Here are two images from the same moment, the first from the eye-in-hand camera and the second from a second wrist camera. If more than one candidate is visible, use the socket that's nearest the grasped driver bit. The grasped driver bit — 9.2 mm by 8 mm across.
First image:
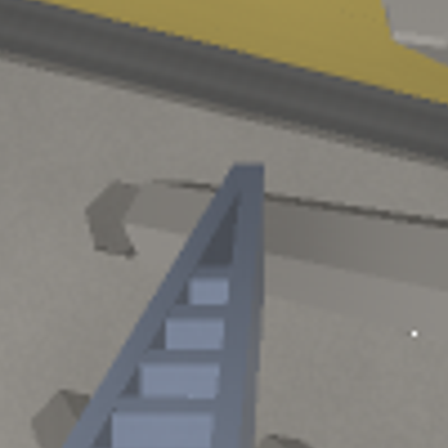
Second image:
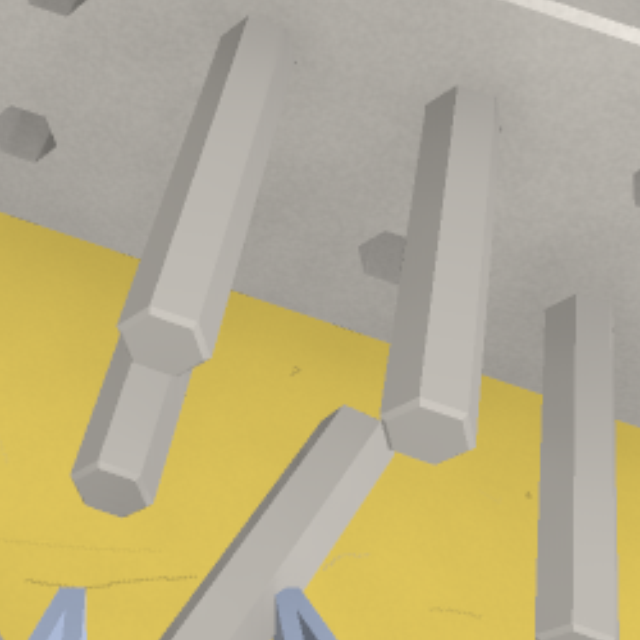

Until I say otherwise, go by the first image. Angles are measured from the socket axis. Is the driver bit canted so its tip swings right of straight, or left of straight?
Left
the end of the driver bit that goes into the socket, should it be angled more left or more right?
right
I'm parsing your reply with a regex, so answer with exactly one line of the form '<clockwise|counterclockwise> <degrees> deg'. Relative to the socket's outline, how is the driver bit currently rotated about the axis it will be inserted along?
counterclockwise 13 deg
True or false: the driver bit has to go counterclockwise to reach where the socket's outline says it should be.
False.
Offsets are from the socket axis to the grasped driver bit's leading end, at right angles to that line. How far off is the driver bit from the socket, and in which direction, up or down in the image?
0.8 mm up
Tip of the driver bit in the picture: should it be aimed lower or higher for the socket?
lower
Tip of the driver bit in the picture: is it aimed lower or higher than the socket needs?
higher
